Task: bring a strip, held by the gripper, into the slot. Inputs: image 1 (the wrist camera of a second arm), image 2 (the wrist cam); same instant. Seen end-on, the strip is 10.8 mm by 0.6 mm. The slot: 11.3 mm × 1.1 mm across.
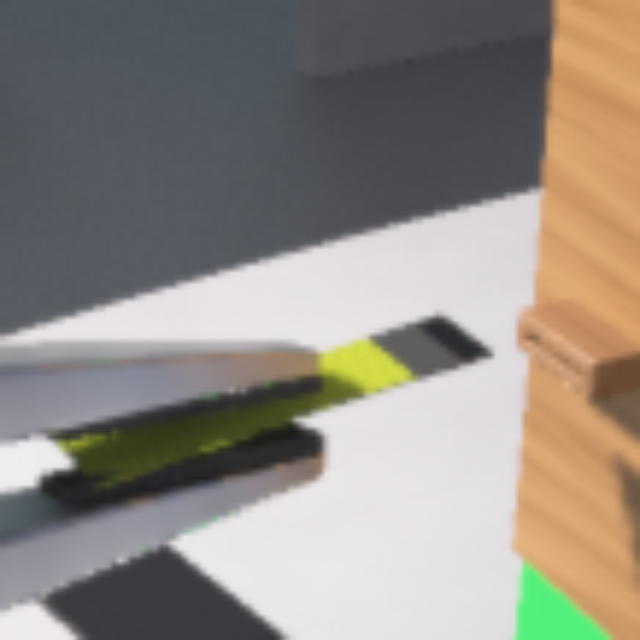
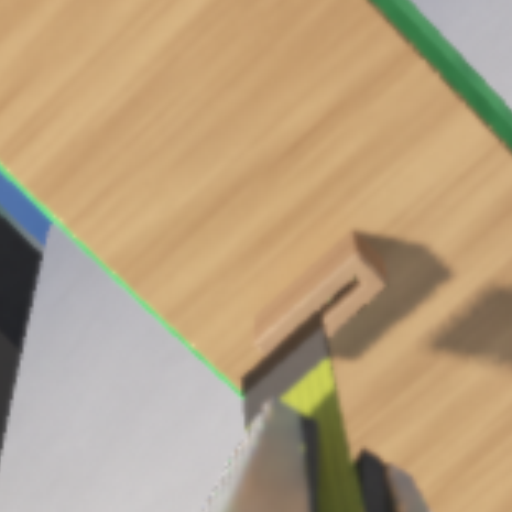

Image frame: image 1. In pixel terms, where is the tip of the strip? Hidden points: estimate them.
[467, 334]
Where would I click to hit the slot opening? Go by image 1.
[552, 355]
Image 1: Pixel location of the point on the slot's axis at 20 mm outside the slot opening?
[404, 391]
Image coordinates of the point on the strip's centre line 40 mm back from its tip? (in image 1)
[143, 441]
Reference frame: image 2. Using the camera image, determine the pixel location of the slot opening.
[320, 316]
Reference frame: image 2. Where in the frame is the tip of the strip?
[280, 345]
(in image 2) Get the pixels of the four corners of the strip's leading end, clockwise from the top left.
[240, 378], [317, 309], [322, 313], [244, 381]
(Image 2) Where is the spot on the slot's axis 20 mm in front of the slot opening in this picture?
[328, 399]
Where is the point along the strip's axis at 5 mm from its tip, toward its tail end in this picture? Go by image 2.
[284, 369]
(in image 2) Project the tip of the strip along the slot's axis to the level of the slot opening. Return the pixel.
[279, 305]
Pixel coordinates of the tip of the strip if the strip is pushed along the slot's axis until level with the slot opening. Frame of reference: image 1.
[544, 317]
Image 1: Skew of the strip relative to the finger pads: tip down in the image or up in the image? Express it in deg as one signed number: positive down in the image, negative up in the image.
-8
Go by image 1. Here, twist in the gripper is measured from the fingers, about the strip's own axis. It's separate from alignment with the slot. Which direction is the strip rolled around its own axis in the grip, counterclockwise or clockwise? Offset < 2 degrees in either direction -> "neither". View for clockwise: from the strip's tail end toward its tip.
clockwise
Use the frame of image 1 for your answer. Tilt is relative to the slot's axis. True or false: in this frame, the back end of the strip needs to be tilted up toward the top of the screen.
True
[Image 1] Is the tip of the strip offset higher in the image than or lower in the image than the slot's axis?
higher
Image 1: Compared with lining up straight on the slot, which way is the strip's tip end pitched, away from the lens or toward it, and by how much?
Toward the lens, 2°
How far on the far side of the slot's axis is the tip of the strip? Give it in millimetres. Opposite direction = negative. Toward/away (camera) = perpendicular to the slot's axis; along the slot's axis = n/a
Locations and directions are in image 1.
-0.2
